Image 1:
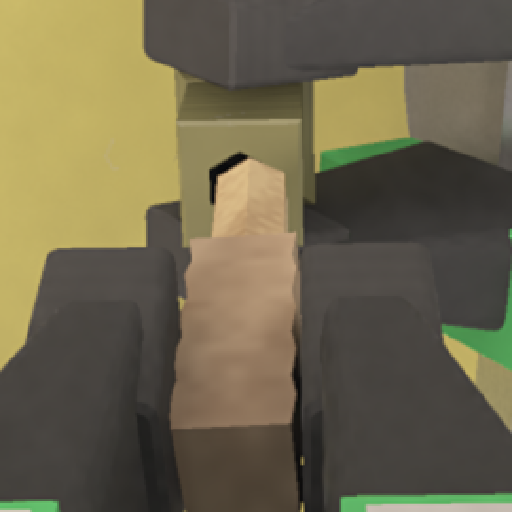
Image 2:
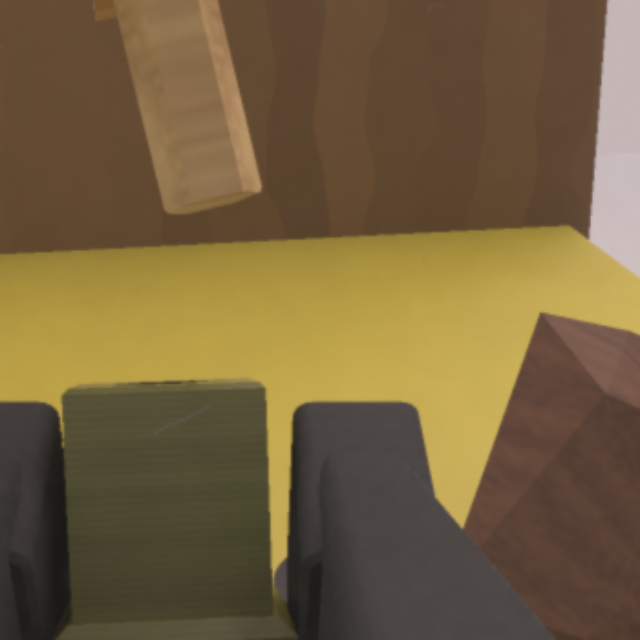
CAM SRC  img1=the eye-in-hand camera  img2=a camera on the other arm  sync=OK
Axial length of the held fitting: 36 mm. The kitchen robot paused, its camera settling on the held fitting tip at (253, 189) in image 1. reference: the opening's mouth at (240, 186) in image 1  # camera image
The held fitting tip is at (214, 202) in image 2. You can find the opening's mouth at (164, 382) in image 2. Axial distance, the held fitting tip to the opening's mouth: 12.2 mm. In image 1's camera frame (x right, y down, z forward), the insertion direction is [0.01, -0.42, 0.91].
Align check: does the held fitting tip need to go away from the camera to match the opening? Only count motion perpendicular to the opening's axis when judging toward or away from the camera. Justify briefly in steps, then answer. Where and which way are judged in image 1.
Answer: Image 1: tip at (253, 189), opening at (240, 186)
Image 2: tip at (214, 202), opening at (164, 382)
Let g be the gap along the axis, d the offset away from image 1's camera, and s the offset to the right in image 1
s ≈ 1.2 mm
In image 1 it looks 0.2 mm out along the axis: 0.33 g + 0.94 d - 0.01 s = 0.2
In image 2 it looks 12.2 mm out along the axis: 1.0 g - 0.03 s = 12.2
Solving: g = 12.2 mm, d = -4.1 mm
So: yes

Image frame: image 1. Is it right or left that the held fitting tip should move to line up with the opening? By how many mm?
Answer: left, 1.2 mm

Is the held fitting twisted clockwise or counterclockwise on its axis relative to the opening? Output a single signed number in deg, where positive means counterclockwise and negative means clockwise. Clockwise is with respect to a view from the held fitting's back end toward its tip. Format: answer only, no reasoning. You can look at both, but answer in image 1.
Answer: 3

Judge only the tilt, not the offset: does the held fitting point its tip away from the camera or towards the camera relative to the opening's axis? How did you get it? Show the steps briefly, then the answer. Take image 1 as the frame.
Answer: Tip at (253, 189)
30 mm back along its center line: (240, 410)
If it were straight, that would be at (241, 338)
The difference has a component of 76.5 px away from the camera
At about 12.7 px/mm, that's 76.5 / 12.7 = 6.0 mm
Its back end leans asin(6.0 / 30) = 12° that way, so its tip points towards the camera
So: towards

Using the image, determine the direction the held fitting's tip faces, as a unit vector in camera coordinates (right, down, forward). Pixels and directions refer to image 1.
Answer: [0.01, -0.60, 0.80]

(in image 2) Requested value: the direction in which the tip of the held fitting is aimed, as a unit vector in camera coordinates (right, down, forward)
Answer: [0.24, 0.97, 0.09]

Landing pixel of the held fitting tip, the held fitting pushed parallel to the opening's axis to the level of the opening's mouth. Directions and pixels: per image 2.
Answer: (220, 381)

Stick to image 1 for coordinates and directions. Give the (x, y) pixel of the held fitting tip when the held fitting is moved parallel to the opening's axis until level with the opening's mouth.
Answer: (256, 148)
